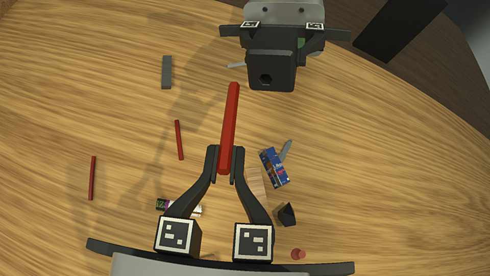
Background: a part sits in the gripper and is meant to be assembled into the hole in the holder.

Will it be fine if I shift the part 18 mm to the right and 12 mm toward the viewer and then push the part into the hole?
No. Tilt the part's rear end 11 degrees to the left and 3 degrees toward the viewer, pivoting on its tip. Turn it 7 degrees anticlockwise, as seen from its rear end. Then make that move, and push it straight in.
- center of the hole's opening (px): (265, 79)
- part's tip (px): (234, 85)
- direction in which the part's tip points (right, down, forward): [0.06, -0.80, 0.60]
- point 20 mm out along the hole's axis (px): (260, 97)
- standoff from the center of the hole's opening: 2 mm
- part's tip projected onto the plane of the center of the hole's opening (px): (235, 83)
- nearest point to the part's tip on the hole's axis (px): (265, 81)
